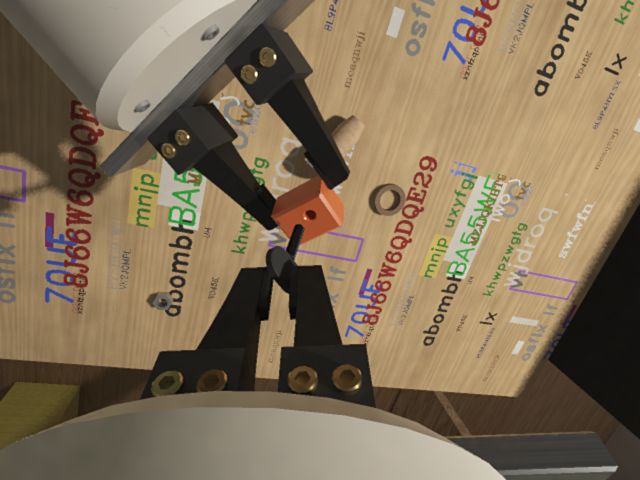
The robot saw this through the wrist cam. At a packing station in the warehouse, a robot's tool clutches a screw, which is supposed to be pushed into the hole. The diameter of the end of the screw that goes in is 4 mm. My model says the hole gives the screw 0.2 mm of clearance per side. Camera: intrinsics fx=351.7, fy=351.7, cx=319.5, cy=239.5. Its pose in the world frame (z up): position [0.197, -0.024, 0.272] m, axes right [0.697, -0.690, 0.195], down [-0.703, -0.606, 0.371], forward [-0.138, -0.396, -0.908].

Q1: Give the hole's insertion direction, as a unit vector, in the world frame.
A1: [0.35, 0.00, -0.94]
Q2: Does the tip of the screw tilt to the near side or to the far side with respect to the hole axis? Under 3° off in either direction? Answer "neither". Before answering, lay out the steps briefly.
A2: If it were straight, the screw would be seen about 35° from end-on
It's seen about 37° from end-on
Its rear end leans 37 - 35 = 2° to the far side, so its tip points to the near side
Answer: neither
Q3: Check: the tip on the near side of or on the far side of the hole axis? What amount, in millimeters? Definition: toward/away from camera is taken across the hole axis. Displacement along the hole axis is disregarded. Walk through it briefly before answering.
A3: Tip at (299, 227), hole at (310, 215)
Gap along the axis ≈ 5.2 mm
Pushed straight in, it lands at (300, 220)
Its miss has a component of 6.1 px to the far side
Scale that way ≈ 2.2 px/mm
Offset = 6.1 / 2.2 = 2.8 mm
Answer: 2.8 mm to the far side
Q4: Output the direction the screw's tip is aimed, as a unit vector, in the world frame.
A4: [0.42, -0.05, -0.91]
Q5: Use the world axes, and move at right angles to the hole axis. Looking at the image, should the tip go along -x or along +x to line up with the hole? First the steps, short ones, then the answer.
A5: Move right ≈ 3.1 mm, along [0.56, -0.80, 0.21]
Move to the far side ≈ -2.8 mm, along [-0.75, -0.59, -0.28]
x: 3.1 × 0.56 + -2.8 × -0.75 = 3.8 mm
Answer: +x
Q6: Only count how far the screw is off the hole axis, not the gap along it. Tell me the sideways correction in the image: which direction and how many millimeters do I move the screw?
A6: Right, 3.1 mm
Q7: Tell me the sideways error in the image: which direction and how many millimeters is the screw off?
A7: Left, 3.1 mm
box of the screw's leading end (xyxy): [294, 223, 304, 232]
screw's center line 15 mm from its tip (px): (290, 253)
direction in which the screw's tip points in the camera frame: [0.15, -0.60, 0.79]
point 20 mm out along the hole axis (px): (304, 248)
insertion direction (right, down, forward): [0.06, -0.59, 0.80]
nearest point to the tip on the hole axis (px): (308, 223)
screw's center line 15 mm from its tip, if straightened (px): (294, 253)
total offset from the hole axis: 4.2 mm
